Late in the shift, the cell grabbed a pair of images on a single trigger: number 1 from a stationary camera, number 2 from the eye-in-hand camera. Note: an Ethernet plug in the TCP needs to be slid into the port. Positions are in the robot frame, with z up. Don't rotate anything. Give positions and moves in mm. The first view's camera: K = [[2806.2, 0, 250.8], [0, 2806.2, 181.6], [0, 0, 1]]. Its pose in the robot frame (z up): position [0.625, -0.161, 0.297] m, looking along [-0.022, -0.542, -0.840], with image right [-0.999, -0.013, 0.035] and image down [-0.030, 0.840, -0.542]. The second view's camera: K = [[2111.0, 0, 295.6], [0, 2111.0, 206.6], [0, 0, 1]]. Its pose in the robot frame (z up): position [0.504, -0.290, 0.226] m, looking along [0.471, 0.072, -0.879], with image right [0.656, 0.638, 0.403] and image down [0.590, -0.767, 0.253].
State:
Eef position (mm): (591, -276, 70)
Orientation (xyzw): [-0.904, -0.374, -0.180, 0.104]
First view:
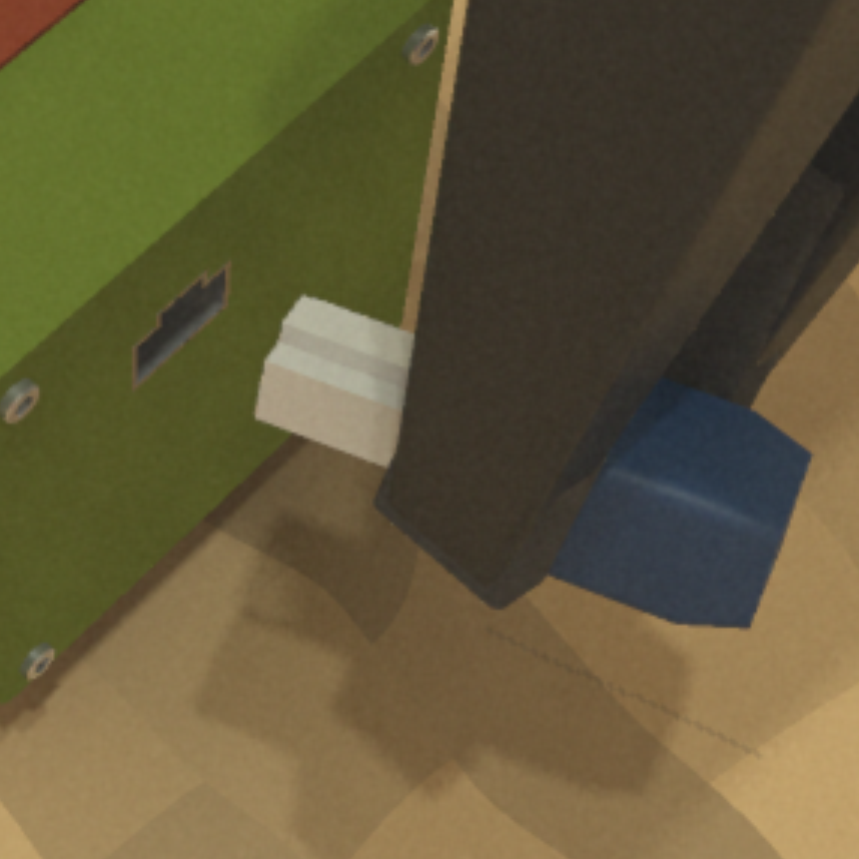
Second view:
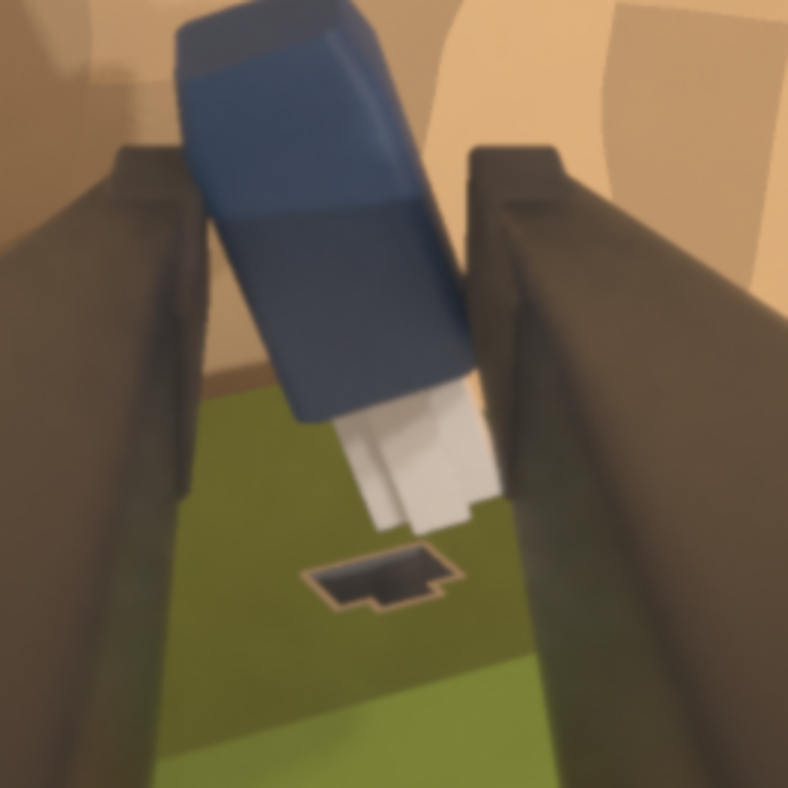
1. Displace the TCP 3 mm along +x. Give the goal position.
(594, -276, 70)

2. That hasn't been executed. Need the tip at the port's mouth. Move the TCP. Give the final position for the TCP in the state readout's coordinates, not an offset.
(600, -285, 59)
